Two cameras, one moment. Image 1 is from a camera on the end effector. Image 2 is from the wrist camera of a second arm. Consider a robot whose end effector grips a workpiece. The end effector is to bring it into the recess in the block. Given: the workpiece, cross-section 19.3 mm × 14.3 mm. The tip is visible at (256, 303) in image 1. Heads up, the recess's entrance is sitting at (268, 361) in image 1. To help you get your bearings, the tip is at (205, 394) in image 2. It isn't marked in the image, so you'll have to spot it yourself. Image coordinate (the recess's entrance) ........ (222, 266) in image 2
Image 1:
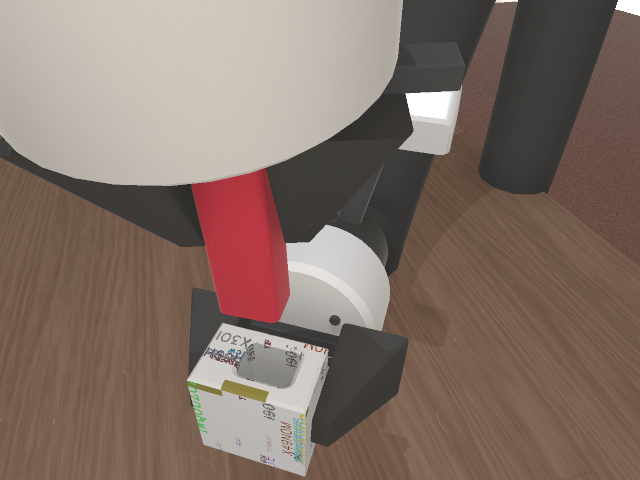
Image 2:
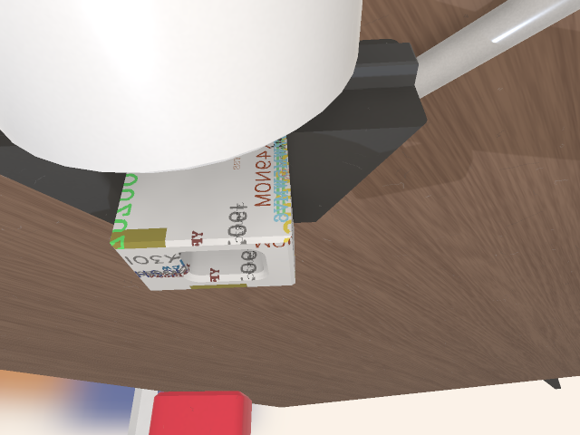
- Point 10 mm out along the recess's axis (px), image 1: (267, 343)
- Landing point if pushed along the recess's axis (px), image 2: (216, 270)
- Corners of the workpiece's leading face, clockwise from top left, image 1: (237, 284), (288, 293), (276, 323), (222, 313)
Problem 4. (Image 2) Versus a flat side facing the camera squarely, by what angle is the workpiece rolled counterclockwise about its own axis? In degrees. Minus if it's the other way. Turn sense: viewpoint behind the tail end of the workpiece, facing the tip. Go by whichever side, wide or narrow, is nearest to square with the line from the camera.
16
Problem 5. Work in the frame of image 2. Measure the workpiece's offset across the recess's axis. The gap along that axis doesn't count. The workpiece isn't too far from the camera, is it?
Yes, it is.
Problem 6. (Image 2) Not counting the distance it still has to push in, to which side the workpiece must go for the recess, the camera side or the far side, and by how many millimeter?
To the camera side, 2 mm.
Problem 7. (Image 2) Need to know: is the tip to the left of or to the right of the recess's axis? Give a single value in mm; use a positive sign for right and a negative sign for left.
-2
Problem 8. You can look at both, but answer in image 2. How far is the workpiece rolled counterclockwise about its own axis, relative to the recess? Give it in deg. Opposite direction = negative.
2
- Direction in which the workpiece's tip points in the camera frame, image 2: [0.00, -0.87, 0.49]
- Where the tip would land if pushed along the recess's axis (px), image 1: (261, 364)
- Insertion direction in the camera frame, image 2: [-0.02, -0.84, 0.54]
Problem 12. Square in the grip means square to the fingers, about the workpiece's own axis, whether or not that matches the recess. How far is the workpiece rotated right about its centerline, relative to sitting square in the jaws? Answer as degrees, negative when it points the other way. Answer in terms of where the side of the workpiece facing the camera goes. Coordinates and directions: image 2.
14
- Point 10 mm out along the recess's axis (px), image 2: (219, 303)
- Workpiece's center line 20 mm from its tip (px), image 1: (248, 255)
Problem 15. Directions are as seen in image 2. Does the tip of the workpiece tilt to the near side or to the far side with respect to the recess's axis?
Near side
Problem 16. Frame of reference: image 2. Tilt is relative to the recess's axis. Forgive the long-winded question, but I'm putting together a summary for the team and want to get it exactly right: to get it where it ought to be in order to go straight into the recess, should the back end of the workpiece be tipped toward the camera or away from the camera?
Toward
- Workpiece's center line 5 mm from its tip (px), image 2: (203, 419)
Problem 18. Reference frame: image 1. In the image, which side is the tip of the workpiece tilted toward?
Right
